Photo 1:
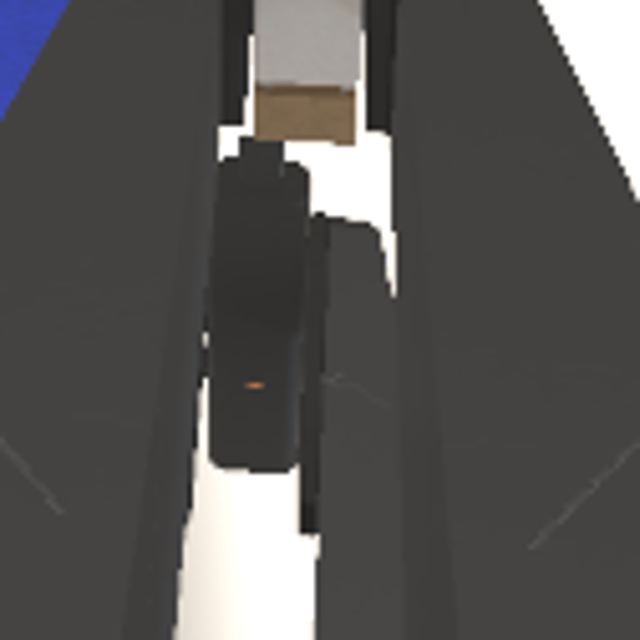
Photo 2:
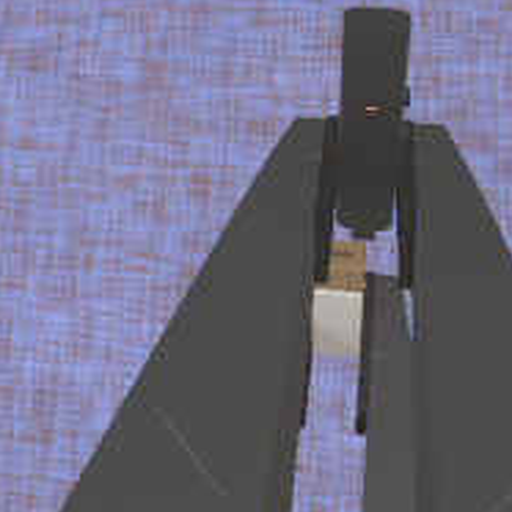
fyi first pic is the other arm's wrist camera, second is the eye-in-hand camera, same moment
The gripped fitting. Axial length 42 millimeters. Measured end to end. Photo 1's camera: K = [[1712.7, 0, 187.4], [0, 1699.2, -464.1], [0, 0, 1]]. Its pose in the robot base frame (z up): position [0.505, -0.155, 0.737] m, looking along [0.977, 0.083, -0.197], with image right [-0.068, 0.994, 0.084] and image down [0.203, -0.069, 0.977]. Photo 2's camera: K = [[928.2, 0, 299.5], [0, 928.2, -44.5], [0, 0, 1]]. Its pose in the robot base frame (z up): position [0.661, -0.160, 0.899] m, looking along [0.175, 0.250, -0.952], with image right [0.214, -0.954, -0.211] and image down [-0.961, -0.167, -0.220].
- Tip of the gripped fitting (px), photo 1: (261, 140)
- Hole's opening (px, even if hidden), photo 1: (305, 119)
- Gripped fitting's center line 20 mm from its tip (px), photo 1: (257, 298)
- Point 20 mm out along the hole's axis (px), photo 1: (300, 280)
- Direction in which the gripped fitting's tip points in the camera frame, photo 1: [0.00, -0.86, -0.51]
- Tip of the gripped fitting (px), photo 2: (363, 238)
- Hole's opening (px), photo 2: (339, 252)
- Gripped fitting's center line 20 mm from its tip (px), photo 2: (369, 145)
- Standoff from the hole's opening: 3.2 mm
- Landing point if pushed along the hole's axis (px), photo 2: (362, 252)
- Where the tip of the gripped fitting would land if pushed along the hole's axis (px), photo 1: (261, 112)
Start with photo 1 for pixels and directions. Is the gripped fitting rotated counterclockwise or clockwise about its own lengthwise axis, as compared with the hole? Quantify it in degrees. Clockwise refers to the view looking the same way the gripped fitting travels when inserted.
Hard to tell from this view: somewhere between 26 deg clockwise and 5 deg counterclockwise. I'd look again from closer, or from another side.
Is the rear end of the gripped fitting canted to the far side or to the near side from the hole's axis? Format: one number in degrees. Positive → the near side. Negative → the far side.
1
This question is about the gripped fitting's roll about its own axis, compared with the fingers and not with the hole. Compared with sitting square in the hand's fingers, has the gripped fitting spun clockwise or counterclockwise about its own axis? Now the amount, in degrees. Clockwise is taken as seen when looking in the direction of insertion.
Can't tell exactly from this view: probably between 6 deg clockwise and 25 deg counterclockwise. I'd look again from closer, or from another side.
